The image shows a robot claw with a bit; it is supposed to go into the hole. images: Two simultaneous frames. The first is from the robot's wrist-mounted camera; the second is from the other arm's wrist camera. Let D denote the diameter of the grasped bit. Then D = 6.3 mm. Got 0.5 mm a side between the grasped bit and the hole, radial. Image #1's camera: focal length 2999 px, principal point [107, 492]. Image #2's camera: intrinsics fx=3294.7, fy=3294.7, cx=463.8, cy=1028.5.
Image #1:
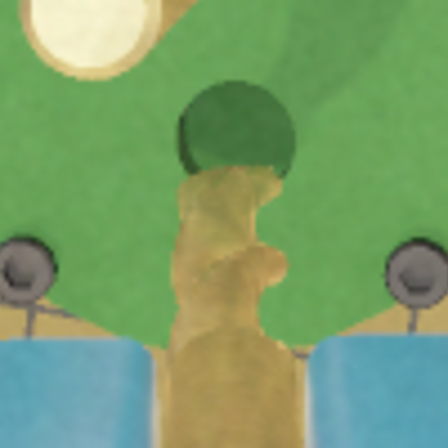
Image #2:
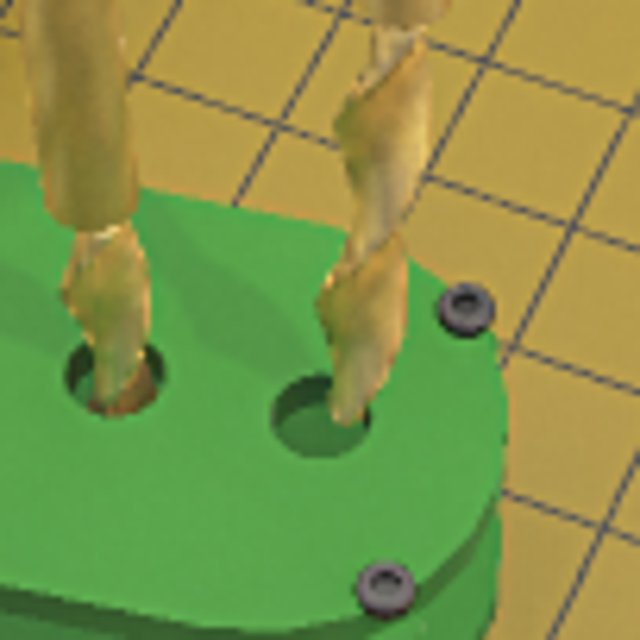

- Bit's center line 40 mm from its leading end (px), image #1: [231, 422]
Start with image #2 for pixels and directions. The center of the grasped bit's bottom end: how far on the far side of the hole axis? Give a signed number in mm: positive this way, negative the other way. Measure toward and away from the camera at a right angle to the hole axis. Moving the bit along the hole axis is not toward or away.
-0.6
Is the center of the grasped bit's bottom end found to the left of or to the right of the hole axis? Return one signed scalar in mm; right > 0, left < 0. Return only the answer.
2.1
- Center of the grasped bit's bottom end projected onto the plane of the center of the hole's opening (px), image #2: [351, 422]
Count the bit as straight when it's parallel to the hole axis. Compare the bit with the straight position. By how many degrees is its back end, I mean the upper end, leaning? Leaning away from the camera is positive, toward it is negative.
+6°
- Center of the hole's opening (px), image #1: [235, 141]
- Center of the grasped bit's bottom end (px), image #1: [229, 189]
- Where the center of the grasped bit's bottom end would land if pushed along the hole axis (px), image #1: [236, 177]
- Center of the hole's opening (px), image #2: [321, 416]
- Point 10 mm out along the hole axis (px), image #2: [318, 328]
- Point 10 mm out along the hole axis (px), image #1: [212, 175]
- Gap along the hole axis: 3.4 mm
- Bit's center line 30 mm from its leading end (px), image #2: [391, 59]
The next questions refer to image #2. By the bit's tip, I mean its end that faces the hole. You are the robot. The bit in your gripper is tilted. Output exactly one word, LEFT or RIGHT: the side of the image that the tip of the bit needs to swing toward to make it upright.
RIGHT
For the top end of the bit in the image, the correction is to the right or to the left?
left
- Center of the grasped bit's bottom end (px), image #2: [351, 393]
